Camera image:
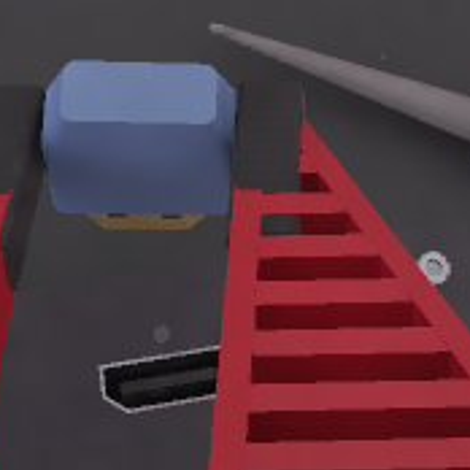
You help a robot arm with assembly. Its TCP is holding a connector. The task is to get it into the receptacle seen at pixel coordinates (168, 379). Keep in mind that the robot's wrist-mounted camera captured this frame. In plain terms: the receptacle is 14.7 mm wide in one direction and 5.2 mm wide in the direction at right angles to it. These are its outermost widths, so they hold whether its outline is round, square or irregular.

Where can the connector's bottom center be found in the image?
(146, 213)
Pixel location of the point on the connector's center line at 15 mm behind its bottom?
(143, 156)
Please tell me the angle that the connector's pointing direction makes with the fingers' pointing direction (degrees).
70
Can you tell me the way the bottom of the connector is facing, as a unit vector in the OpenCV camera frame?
[-0.12, 0.50, 0.86]
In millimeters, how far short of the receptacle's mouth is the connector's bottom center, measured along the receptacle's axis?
Can't tell exactly from nearly end-on: probably 0 to 15 mm. A side view would help.
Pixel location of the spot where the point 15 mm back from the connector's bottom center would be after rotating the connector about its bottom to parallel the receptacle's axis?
(145, 180)
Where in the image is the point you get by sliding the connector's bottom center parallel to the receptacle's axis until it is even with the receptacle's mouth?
(146, 219)
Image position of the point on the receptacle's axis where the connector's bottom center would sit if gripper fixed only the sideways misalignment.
(168, 376)
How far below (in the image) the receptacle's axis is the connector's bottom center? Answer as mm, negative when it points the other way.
-19.2
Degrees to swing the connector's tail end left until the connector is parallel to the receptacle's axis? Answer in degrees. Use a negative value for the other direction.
-2
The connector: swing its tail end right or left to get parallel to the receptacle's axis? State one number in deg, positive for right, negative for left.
+2
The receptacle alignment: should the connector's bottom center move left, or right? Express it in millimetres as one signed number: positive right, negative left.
+3.6
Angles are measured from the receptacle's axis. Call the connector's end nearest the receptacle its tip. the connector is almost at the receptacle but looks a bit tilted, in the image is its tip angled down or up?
its tip is angled down.
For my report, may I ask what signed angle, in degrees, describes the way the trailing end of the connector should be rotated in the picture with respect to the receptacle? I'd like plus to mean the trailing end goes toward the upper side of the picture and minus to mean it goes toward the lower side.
-11°
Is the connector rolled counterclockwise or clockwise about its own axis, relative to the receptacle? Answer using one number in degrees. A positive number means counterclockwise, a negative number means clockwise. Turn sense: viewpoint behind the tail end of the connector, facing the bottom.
-10
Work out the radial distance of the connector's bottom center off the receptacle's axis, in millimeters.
19.6
